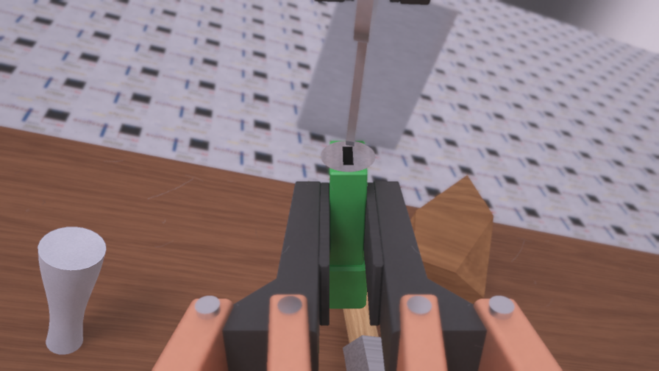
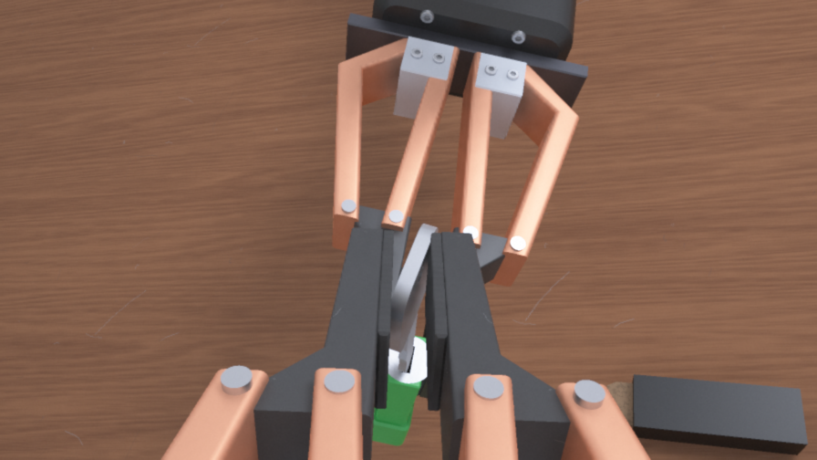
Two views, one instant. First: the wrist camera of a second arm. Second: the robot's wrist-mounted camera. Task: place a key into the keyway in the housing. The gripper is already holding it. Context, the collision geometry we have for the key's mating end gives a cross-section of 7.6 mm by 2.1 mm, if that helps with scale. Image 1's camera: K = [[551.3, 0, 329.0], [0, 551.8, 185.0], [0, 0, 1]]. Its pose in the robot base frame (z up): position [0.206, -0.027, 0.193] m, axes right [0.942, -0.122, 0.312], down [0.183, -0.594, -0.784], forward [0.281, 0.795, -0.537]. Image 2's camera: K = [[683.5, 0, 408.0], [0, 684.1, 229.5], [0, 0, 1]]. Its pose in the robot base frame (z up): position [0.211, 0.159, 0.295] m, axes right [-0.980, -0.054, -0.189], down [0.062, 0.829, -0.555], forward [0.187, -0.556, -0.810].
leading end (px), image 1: [350, 143]
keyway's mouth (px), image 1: [347, 155]
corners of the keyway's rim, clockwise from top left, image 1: [342, 146], [352, 146], [353, 165], [343, 165]
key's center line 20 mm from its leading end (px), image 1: [360, 70]
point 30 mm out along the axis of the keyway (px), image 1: [350, 39]
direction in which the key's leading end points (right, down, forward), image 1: [-0.08, 0.79, 0.61]
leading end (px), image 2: [403, 367]
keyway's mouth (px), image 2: [408, 358]
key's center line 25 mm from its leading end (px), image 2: [408, 323]
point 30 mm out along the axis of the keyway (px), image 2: [424, 307]
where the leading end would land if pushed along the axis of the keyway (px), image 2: [403, 369]
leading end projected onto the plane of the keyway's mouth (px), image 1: [350, 148]
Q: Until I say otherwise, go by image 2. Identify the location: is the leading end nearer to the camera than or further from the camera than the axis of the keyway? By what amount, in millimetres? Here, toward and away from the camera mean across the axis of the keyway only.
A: 3.4 mm nearer
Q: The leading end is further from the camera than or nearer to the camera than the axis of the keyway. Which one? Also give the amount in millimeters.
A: 3.4 mm nearer
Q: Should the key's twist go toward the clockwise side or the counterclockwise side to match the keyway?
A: counterclockwise
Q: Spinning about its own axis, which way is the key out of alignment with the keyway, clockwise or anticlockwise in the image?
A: It's out clockwise.
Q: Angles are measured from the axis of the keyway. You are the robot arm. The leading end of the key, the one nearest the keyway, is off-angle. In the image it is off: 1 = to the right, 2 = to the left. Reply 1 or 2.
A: 1
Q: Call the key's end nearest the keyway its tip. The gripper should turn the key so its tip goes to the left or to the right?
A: So the tip goes to the left.
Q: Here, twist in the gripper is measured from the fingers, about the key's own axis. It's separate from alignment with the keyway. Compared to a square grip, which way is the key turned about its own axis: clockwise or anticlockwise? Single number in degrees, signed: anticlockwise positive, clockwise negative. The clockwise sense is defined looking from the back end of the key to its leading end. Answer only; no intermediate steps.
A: -18
